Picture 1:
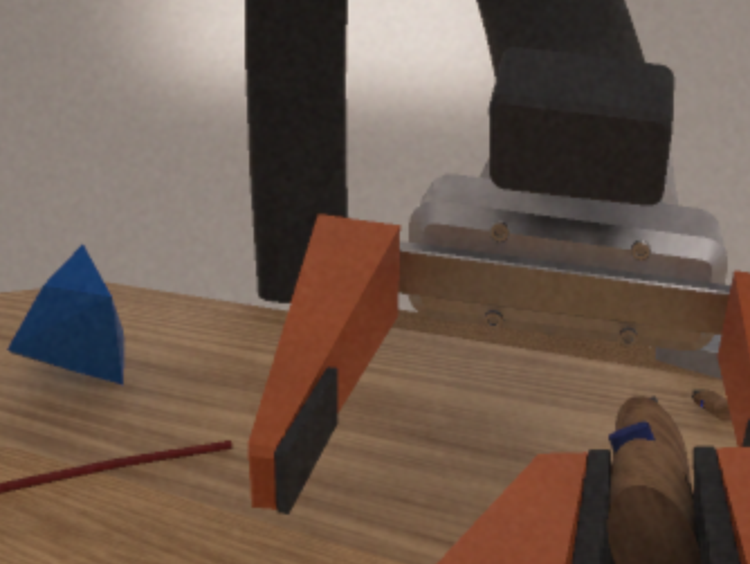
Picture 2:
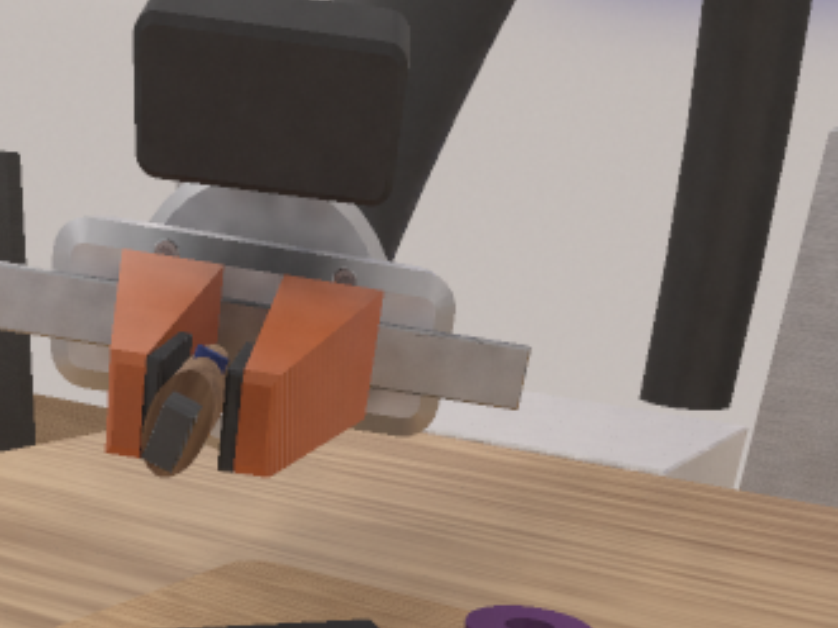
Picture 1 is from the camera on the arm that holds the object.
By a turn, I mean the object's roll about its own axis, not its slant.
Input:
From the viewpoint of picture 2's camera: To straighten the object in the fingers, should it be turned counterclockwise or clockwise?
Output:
Counterclockwise

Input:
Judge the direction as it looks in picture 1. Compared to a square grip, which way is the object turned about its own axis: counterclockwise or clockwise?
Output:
Counterclockwise
